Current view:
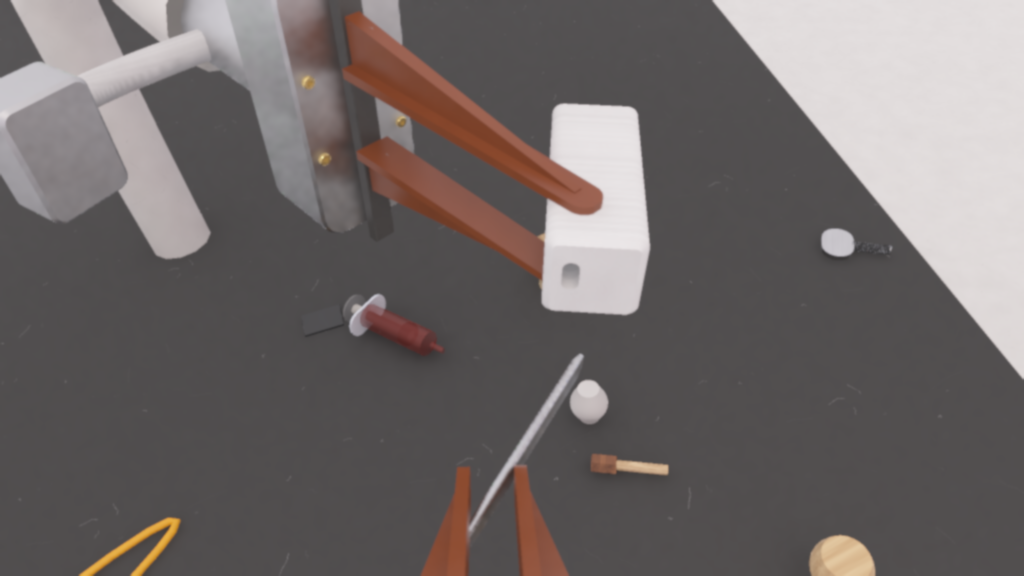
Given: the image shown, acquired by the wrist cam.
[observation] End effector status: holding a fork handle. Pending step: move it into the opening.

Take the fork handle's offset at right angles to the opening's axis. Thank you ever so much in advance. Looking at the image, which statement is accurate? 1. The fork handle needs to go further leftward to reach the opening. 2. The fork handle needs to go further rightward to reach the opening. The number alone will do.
1
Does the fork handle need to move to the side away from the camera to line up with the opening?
No
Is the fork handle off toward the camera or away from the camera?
away from the camera
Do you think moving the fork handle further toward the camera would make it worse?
No
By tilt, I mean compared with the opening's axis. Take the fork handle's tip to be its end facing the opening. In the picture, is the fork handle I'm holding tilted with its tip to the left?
No
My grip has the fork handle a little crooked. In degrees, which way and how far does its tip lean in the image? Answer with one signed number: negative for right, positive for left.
-25°
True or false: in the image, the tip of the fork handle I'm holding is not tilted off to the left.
True
